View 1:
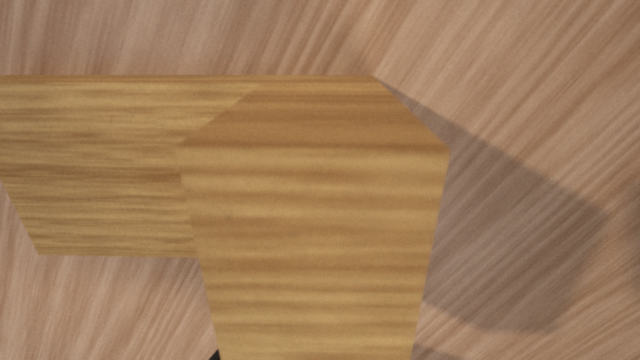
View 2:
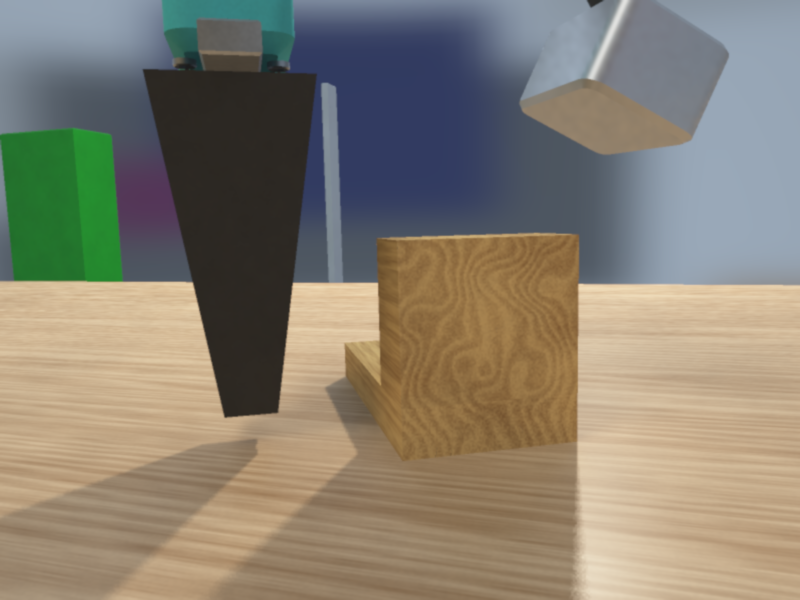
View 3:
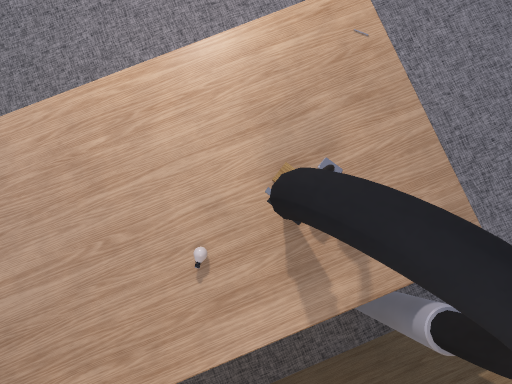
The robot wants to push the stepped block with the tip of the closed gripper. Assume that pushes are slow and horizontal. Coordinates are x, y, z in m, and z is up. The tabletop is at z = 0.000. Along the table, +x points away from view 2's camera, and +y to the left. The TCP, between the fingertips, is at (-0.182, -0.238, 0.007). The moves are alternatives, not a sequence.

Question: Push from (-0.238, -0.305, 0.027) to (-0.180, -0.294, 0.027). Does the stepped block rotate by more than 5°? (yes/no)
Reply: no

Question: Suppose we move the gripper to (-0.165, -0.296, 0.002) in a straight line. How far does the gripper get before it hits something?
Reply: About 0.022 m

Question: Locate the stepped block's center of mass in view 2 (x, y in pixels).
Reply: (453, 354)

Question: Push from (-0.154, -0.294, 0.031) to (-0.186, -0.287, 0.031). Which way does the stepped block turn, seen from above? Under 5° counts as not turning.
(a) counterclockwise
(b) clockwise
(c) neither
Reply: c

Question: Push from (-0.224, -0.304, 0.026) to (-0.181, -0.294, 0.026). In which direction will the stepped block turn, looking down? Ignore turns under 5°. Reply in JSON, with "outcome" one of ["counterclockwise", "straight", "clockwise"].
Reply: {"outcome": "straight"}

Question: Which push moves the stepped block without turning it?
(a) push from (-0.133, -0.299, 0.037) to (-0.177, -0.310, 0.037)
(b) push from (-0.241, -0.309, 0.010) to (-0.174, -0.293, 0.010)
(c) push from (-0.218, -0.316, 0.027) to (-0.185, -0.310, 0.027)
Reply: (b)

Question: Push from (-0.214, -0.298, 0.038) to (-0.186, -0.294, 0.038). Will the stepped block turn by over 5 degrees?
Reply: No

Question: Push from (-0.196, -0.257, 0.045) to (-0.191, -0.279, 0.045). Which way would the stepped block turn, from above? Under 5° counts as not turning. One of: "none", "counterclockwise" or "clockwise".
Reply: counterclockwise

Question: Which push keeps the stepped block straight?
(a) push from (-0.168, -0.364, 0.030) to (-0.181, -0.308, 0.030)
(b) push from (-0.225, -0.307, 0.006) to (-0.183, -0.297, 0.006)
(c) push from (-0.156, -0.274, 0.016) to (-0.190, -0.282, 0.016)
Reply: (b)

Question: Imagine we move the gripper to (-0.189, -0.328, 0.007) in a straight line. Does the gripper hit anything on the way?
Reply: Yes

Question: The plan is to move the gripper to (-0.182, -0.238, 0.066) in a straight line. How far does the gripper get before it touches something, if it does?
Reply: All the way
